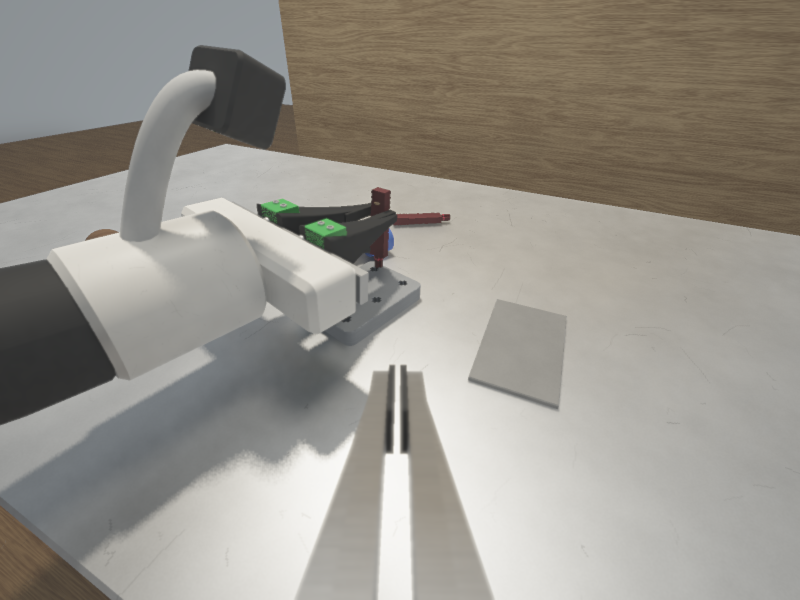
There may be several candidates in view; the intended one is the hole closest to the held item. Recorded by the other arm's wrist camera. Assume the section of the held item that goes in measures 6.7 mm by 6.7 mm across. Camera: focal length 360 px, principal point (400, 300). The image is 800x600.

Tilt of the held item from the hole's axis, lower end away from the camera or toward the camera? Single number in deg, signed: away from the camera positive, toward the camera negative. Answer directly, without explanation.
0
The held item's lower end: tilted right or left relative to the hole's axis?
Left
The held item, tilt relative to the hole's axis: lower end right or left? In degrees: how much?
Left, 3 degrees
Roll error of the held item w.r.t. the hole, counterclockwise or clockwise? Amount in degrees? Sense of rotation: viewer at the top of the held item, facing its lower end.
Unclear from this view: probably between 13 degrees clockwise and 42 degrees counterclockwise. I'd look again from closer, or from another side.
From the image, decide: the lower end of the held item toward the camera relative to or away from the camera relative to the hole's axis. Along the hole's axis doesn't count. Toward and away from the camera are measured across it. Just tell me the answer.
Away
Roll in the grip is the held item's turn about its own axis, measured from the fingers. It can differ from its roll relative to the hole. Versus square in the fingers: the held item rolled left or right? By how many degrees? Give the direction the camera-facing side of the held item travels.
Hard to tell from this view: probably between 19 degrees left and 36 degrees right. I'd look again from closer, or from another side.
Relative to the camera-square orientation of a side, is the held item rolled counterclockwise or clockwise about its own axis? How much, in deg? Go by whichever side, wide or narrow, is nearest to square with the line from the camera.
Unclear from this view: probably between 50 degrees clockwise and 5 degrees counterclockwise. I'd look again from closer, or from another side.
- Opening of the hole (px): (374, 269)
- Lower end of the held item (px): (378, 266)
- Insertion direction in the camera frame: [-0.02, 0.81, 0.59]
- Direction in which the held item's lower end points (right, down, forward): [-0.06, 0.81, 0.58]
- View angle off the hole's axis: 59 degrees
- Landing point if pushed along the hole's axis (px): (378, 266)
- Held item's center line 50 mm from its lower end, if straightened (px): (377, 208)
